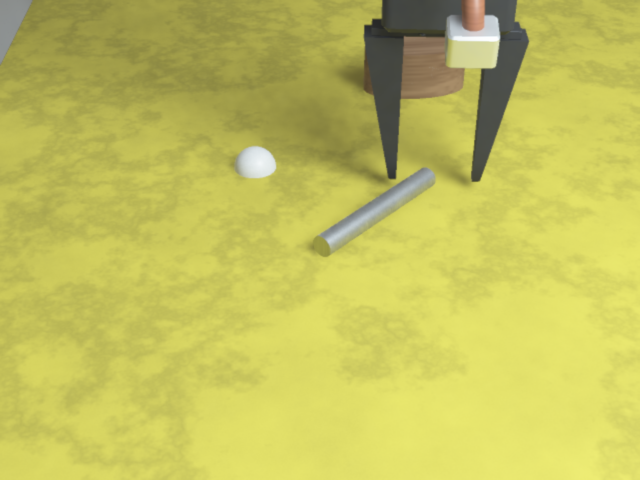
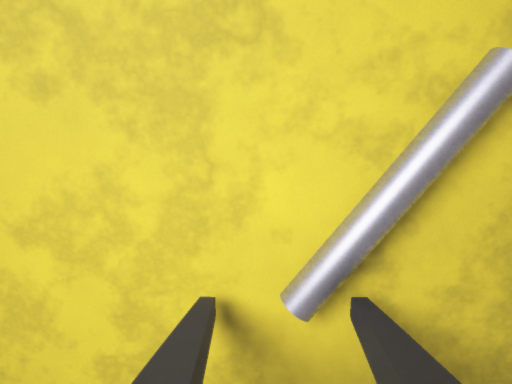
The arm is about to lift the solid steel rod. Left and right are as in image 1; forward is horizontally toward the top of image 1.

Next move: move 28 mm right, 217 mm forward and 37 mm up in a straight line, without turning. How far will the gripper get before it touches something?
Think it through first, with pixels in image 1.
Path of the gripper's tip: (433, 178) to (443, 25)
Height above the table: 7 mm to 45 mm
After 148 mm, a finger hits the oval block at (408, 55).
Answer: About 148 mm
